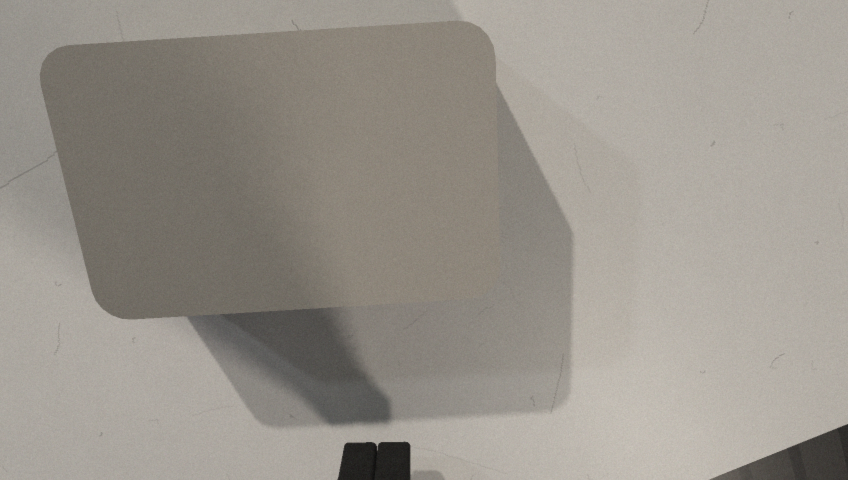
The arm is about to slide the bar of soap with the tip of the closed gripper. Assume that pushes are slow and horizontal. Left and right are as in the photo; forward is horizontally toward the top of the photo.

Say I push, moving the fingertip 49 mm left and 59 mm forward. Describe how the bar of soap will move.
It slides, and turns clockwise by about 25° (seen from above).
